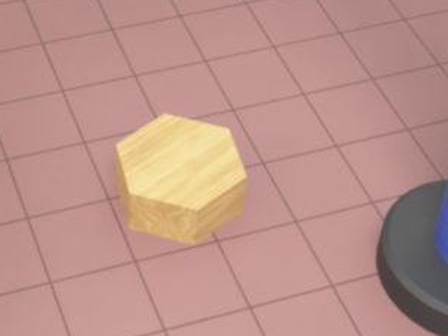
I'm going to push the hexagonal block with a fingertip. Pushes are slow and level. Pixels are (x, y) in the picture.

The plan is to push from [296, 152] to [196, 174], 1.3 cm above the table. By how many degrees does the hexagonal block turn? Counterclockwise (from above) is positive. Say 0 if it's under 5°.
0
